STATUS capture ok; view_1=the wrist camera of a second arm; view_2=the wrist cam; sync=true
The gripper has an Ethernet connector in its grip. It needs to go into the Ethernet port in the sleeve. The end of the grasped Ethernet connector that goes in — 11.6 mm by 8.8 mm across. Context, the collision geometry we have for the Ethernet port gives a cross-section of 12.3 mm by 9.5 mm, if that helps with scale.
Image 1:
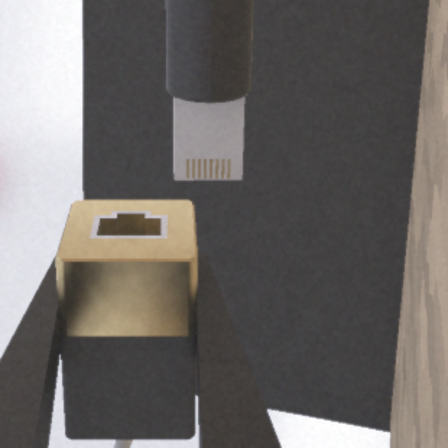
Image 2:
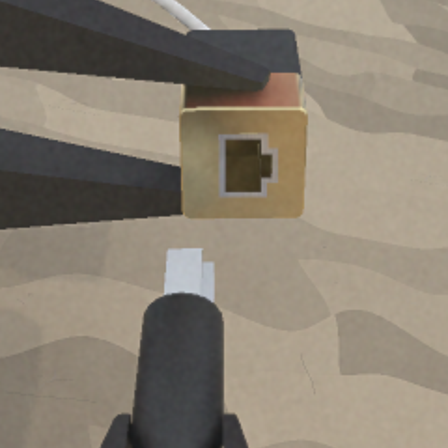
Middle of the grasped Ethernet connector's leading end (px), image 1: [207, 173]
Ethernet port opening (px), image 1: [129, 226]
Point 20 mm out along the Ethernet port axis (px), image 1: [127, 130]
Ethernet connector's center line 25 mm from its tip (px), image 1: [209, 32]
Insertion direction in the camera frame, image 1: [0.00, 0.95, 0.30]
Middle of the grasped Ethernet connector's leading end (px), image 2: [186, 272]
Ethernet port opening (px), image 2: [243, 166]
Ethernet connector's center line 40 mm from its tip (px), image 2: [177, 420]
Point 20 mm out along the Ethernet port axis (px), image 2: [244, 221]
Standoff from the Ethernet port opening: 16.3 mm
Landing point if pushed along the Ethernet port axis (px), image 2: [188, 226]
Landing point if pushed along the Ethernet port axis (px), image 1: [205, 256]
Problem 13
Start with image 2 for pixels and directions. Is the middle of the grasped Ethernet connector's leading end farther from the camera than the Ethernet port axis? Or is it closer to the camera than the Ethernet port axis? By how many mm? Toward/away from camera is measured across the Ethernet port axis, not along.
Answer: Farther, 14.7 mm
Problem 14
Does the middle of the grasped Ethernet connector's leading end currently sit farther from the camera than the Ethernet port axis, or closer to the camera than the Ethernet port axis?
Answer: Farther
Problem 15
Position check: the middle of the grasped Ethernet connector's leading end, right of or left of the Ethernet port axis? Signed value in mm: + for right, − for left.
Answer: -11.0
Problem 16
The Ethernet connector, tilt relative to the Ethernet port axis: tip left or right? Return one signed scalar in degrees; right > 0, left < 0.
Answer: 0
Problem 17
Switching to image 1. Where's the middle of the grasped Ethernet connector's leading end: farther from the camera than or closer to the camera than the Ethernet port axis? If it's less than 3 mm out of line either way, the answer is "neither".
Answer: Closer
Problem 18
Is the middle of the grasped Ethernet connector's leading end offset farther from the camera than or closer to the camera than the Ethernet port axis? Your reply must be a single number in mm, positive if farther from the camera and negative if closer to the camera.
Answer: -11.5
